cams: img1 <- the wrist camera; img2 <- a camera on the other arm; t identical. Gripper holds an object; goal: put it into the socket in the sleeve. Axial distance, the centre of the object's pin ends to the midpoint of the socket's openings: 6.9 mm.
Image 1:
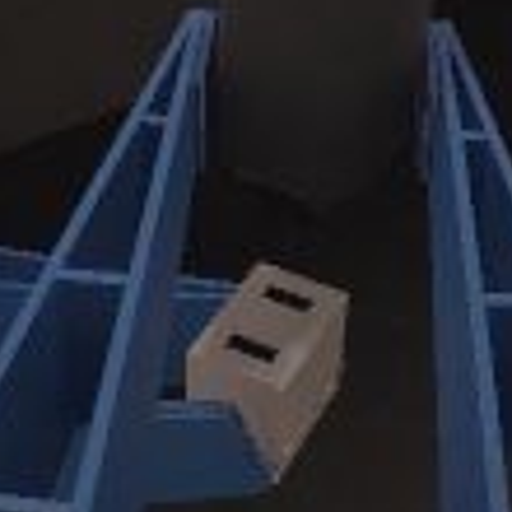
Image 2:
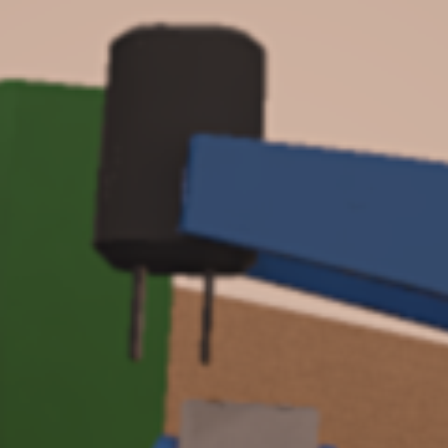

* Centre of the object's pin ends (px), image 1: [294, 228]
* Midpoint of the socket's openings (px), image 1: [270, 322]
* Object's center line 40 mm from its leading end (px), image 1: [325, 17]
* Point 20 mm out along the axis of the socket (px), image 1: [277, 225]
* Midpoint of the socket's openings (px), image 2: [250, 405]
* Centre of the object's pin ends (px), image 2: [169, 362]
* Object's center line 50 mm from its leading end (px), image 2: [186, 95]
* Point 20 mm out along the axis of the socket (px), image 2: [257, 295]
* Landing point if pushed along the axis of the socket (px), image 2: [167, 400]
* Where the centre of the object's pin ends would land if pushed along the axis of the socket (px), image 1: [291, 260]
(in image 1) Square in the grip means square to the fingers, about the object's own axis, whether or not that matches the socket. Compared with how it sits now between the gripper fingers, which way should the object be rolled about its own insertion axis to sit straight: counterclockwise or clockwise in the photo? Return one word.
counterclockwise
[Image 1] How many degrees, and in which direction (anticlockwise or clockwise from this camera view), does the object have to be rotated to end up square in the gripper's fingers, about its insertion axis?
24°, anticlockwise
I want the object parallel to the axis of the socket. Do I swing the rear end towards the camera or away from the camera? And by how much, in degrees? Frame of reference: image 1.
Away, 1°
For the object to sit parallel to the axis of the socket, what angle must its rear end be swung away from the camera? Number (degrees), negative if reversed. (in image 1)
1
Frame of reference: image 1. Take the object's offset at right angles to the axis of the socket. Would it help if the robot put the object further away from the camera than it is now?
No
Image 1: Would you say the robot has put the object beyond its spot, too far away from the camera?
Yes
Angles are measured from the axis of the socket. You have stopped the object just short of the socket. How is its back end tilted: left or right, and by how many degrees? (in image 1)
Right, 3°
